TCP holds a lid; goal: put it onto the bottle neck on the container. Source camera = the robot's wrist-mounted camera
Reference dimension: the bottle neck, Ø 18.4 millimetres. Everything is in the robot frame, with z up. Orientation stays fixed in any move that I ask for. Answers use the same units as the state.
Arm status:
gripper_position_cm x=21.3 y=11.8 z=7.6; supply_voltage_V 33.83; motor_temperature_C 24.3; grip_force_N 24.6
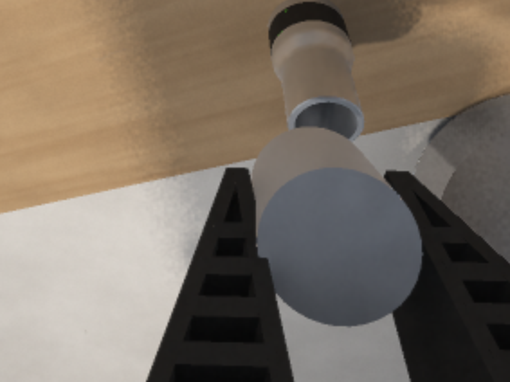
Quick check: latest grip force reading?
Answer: 24.6 N
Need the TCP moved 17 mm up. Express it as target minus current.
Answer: x=0.0 y=0.0 z=1.7
